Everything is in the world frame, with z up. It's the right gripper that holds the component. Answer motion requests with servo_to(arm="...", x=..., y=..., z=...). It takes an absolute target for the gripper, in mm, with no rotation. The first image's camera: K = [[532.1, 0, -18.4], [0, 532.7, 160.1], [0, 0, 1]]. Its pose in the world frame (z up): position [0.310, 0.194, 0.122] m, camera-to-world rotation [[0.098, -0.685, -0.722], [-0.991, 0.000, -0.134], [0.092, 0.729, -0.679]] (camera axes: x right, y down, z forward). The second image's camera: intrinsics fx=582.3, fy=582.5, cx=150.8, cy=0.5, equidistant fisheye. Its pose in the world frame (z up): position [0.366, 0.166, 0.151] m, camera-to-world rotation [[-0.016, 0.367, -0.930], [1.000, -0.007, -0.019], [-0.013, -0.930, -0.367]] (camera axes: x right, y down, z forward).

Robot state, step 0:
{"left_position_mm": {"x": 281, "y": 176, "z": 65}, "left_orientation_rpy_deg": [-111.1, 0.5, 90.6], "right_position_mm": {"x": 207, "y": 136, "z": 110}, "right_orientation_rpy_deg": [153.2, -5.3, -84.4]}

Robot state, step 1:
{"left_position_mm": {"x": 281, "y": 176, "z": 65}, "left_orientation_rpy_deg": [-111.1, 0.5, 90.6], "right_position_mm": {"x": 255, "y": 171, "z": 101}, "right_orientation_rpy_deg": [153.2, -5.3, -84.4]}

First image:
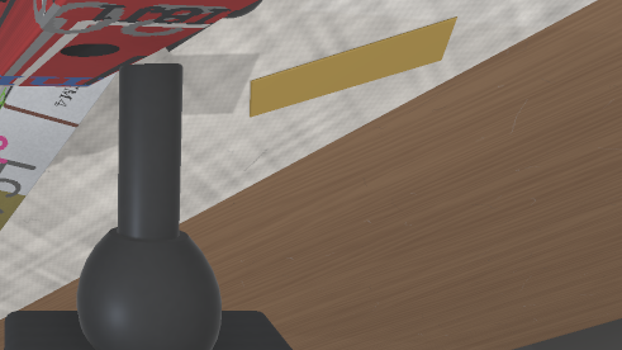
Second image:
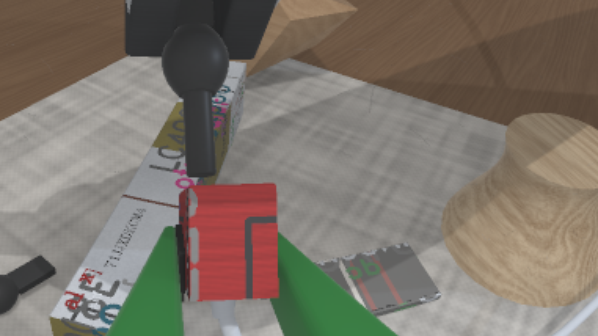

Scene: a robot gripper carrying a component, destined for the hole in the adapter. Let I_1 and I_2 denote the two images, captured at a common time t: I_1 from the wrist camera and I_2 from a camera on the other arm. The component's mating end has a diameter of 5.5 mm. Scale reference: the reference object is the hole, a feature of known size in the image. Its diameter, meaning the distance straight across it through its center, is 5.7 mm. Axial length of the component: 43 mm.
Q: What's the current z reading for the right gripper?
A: 101
